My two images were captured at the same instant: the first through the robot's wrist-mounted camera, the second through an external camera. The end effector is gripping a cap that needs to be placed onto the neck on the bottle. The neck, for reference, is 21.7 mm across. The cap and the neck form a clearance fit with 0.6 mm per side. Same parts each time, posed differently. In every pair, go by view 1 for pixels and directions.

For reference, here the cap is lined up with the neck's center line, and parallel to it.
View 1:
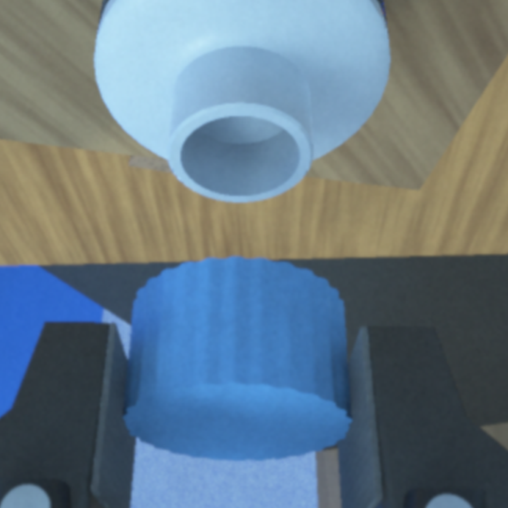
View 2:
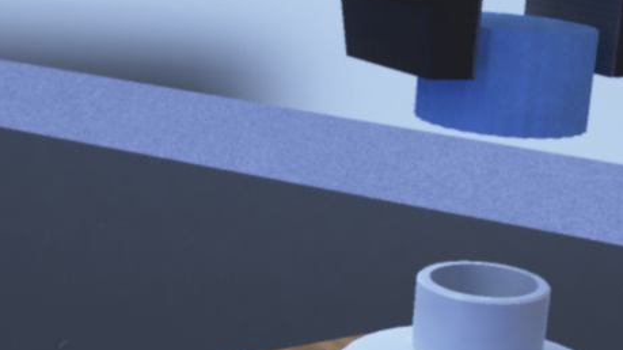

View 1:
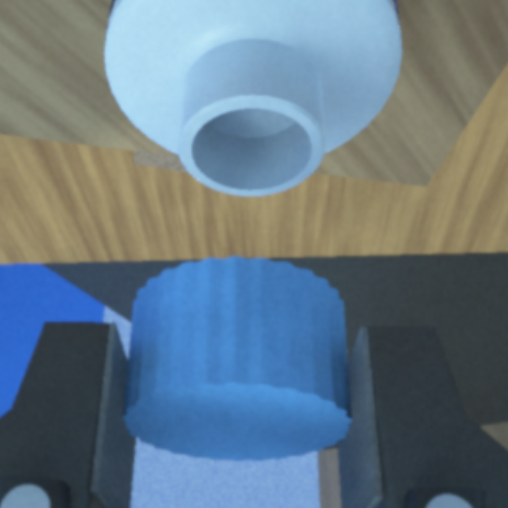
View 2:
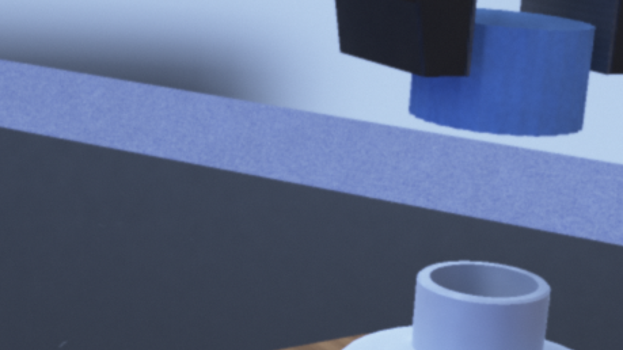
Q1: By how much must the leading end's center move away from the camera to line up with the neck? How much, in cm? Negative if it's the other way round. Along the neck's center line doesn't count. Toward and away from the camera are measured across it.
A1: -0.08
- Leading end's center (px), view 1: (237,313)
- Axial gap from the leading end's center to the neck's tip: 2.67 cm
